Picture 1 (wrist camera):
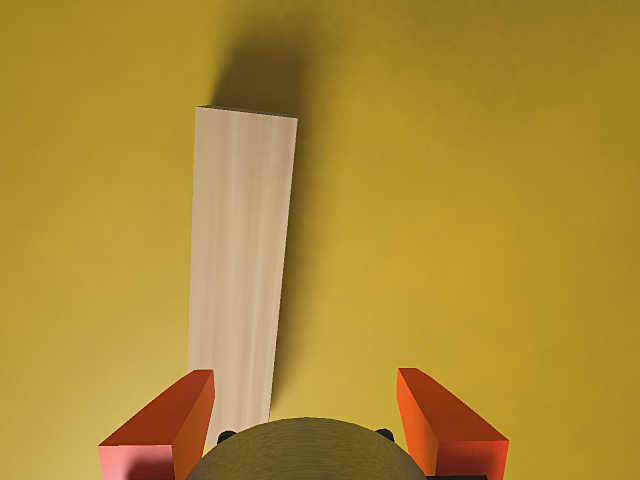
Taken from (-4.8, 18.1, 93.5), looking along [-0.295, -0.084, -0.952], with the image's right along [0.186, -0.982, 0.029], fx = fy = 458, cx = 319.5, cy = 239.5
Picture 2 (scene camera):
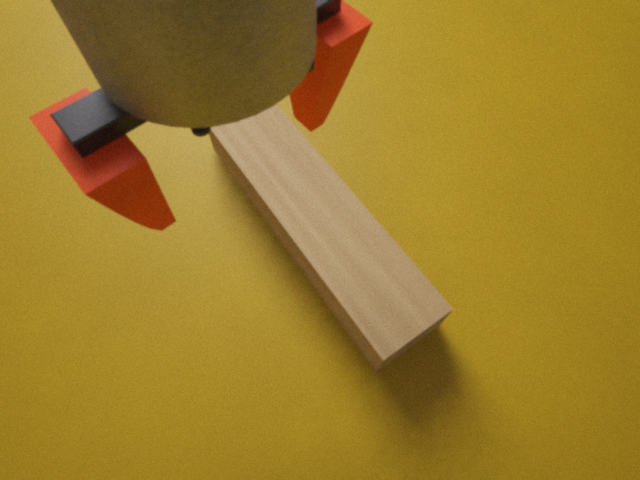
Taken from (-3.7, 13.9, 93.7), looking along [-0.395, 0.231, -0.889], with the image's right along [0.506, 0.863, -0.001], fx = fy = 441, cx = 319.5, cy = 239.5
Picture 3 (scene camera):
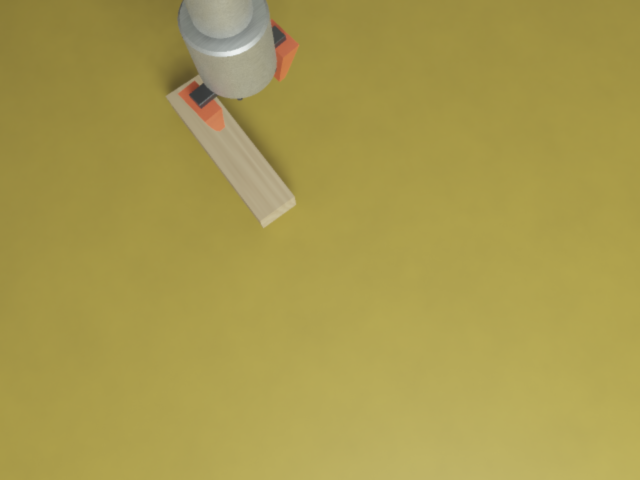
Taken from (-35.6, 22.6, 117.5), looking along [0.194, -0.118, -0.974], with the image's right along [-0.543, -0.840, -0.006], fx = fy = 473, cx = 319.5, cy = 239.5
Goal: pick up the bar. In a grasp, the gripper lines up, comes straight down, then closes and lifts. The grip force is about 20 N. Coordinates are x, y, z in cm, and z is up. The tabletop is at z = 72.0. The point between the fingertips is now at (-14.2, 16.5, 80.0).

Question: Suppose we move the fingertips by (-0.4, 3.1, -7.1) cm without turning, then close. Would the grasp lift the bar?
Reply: Yes.

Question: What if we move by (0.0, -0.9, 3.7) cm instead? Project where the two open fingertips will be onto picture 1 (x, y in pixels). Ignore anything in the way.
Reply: (221, 471) and (455, 468)

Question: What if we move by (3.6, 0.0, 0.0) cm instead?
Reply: (227, 287) and (423, 286)

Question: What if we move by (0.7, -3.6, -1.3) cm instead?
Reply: (320, 360) and (488, 358)

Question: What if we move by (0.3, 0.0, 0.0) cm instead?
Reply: (216, 376) and (399, 374)

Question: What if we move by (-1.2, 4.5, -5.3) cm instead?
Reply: (134, 320) and (274, 319)
